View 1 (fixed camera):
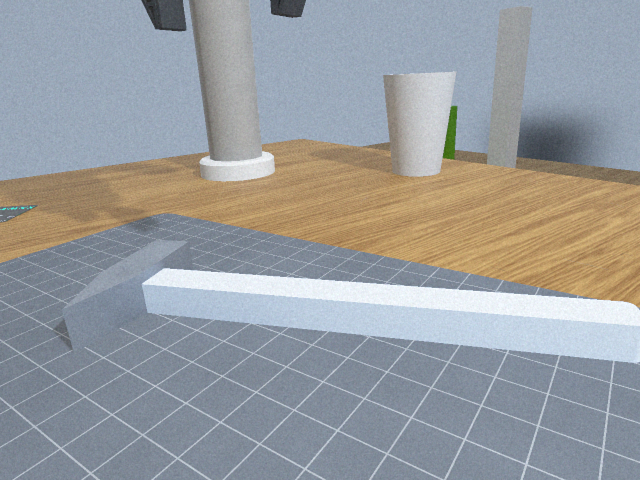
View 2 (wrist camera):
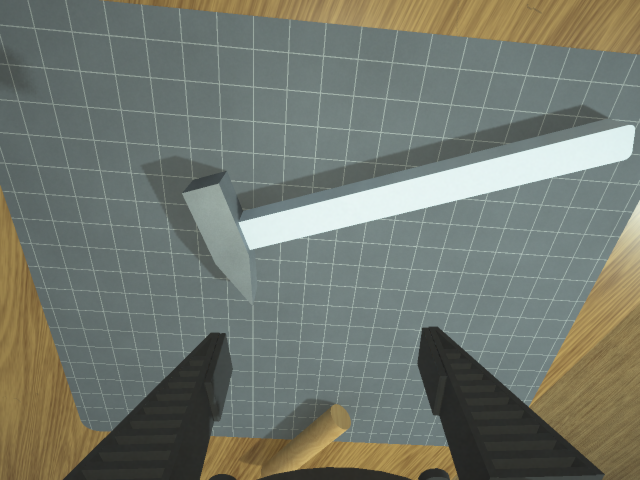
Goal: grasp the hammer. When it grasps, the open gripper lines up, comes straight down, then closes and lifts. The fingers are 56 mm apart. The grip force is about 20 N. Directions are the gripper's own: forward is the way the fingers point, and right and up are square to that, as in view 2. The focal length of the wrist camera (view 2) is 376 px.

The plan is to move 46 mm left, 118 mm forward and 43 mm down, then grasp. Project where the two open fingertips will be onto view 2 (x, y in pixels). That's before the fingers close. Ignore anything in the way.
[203, 263] and [293, 261]

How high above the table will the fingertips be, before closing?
11 mm

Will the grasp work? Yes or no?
Yes
